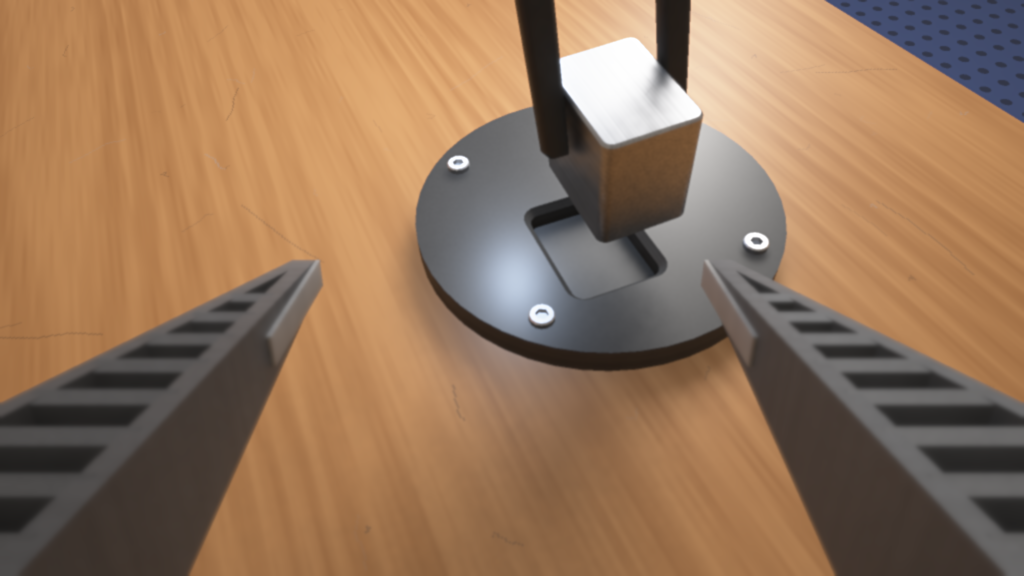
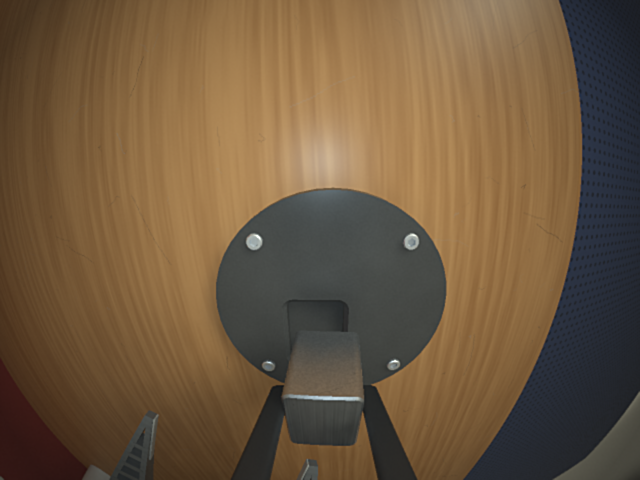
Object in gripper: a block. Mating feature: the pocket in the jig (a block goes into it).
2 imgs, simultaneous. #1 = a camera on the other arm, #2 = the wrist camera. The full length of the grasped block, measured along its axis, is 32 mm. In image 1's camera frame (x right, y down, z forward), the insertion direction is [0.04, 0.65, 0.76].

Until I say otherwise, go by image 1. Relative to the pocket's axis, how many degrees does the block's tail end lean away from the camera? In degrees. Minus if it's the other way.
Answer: -5
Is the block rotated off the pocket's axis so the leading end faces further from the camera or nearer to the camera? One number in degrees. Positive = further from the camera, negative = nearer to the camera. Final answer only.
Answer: 5
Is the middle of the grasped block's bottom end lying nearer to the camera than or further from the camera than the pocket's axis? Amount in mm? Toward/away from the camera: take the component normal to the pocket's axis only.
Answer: 2.3 mm further
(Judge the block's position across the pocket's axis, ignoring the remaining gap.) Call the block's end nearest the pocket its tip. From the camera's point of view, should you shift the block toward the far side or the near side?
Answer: The near side
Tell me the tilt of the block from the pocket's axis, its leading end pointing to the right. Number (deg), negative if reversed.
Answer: 1
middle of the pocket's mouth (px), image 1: (593, 239)
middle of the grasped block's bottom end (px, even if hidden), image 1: (613, 188)
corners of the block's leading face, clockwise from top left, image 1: (549, 163), (624, 138), (683, 215), (601, 244)
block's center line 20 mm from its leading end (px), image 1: (618, 129)
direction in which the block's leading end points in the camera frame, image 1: [0.06, 0.59, 0.80]
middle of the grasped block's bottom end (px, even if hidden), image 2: (326, 360)
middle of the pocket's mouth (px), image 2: (315, 335)
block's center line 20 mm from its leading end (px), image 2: (324, 397)
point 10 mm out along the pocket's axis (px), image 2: (315, 348)
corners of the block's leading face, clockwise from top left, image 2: (296, 330), (357, 332), (352, 384), (301, 382)
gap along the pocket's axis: 17.6 mm
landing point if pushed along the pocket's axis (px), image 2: (326, 335)
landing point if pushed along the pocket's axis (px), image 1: (609, 235)
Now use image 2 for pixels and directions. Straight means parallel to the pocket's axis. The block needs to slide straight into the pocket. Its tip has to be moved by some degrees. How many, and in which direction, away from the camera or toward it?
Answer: 4 degrees, away from the camera.
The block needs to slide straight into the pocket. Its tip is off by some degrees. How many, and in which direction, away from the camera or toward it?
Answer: 4 degrees, toward the camera.
